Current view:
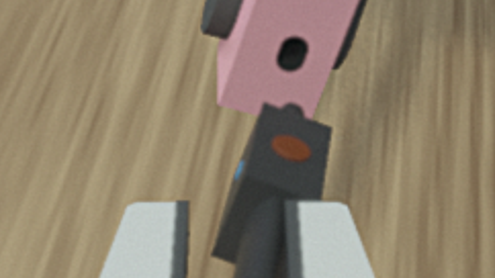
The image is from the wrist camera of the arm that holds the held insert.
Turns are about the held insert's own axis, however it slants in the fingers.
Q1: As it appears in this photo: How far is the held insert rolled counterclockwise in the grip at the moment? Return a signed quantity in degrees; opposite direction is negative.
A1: -19
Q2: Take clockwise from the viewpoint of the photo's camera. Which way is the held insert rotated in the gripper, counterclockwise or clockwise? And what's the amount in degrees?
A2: 19° clockwise
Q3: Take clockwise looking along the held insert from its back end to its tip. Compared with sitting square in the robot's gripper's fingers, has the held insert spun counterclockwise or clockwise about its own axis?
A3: clockwise
